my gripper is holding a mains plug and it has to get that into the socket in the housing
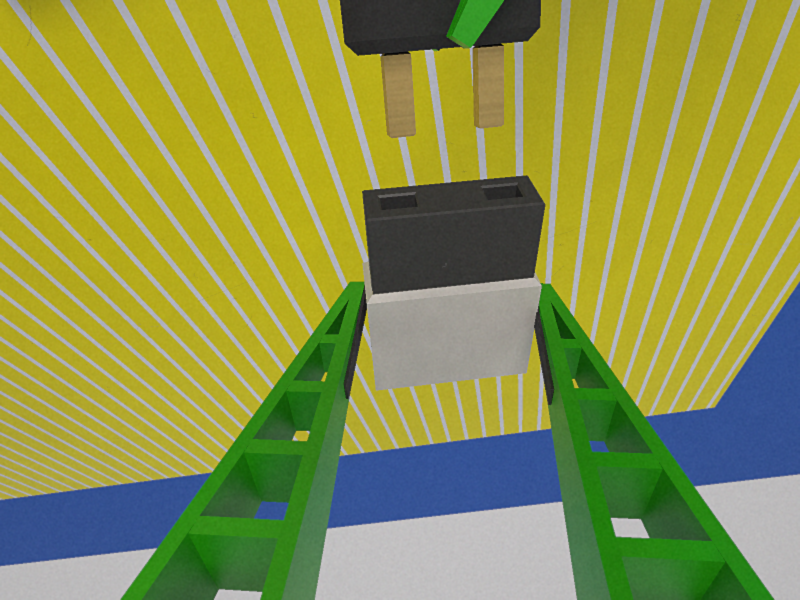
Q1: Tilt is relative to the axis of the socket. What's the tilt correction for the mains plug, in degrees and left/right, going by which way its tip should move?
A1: 4° left
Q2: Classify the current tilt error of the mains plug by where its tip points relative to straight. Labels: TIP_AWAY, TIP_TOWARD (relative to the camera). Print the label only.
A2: TIP_TOWARD
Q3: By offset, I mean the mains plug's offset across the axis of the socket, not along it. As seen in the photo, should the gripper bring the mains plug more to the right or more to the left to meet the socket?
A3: It should bring it more to the right.
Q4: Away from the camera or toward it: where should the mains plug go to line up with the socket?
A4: Toward it
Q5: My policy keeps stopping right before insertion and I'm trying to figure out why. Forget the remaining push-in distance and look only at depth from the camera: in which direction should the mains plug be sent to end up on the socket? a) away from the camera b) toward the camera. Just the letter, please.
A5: b
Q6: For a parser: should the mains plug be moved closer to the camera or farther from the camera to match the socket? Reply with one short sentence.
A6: It should be moved closer to the camera.
